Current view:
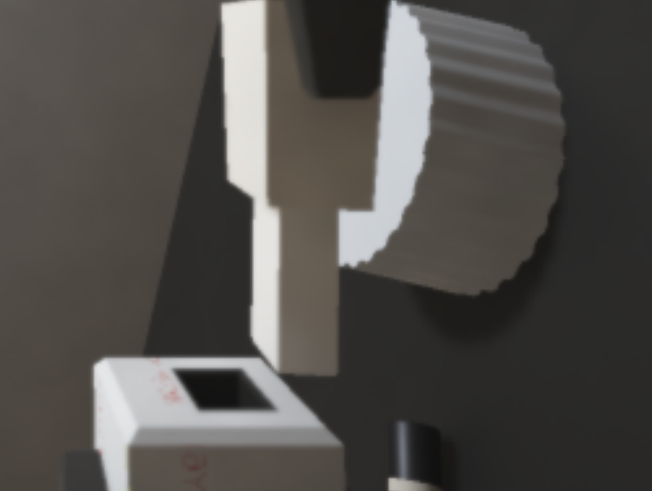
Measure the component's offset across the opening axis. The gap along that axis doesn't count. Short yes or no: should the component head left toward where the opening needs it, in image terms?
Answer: Yes
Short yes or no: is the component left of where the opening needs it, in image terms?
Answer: No
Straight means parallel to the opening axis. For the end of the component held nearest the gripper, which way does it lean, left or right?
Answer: right
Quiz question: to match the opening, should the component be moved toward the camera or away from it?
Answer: Toward it
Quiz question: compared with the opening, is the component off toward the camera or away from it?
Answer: Away from it
